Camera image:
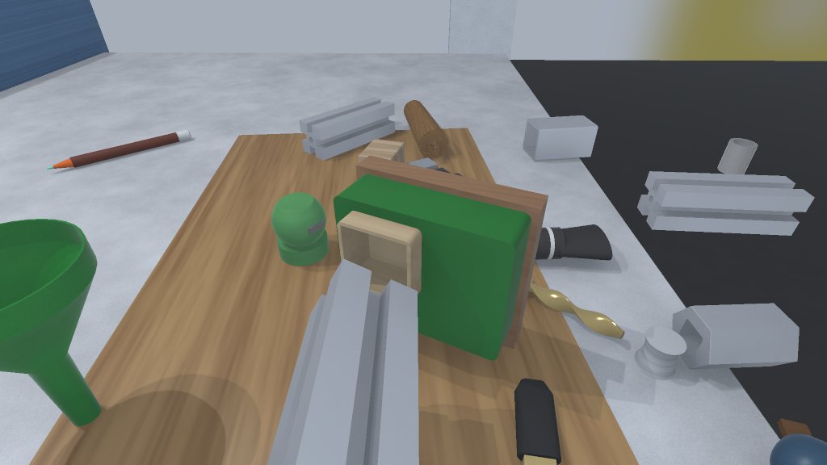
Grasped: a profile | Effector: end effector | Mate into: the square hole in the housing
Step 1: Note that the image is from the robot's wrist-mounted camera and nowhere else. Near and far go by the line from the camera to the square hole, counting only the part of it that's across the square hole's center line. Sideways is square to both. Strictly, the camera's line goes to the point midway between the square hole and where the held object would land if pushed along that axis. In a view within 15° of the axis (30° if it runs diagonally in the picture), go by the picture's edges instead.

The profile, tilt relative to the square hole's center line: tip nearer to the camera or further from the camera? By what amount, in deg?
17° further
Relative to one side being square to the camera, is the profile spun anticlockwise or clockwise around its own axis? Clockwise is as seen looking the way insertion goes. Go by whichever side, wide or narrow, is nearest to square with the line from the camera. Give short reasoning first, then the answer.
Across its tip, its midline runs from [326, 287] to [398, 316]
Square to the camera, that would run from [322, 297] to [402, 307]
So it's rolled about 20° clockwise
Answer: clockwise
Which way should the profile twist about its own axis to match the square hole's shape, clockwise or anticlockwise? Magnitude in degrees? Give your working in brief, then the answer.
Across its tip, its midline runs from [326, 287] to [398, 316]
Matched to the square hole, that would run from [323, 302] to [402, 302]
So it's rolled about 29° clockwise
Answer: 29° anticlockwise
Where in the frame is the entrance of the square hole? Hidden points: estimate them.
[374, 265]
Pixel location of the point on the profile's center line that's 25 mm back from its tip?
[355, 354]
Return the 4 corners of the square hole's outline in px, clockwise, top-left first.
[340, 225], [406, 245], [407, 303], [346, 281]
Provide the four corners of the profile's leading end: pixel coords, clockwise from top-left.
[343, 258], [417, 291], [380, 340], [310, 313]
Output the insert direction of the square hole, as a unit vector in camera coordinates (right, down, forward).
[0.45, -0.51, 0.73]
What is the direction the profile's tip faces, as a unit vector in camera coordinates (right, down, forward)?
[0.00, -0.55, 0.84]
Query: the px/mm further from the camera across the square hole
1.6
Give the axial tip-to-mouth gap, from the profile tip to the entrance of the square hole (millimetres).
20.1
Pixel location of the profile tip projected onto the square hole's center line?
[347, 294]
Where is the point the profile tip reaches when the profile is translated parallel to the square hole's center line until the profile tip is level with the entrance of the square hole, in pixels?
[389, 271]
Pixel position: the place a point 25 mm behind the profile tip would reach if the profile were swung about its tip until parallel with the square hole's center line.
[322, 349]
